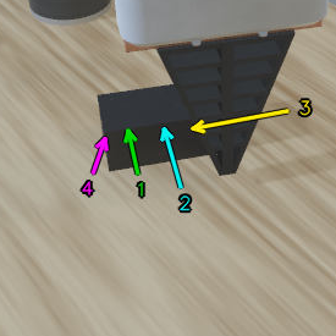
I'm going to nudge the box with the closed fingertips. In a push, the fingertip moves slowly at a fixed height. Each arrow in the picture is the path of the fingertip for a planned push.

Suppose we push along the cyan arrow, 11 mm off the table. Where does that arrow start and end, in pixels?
From (180, 186) to (164, 129)

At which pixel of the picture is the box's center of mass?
(163, 123)

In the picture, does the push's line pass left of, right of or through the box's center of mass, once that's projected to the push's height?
Through it

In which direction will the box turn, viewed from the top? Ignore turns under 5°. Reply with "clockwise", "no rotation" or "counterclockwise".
no rotation
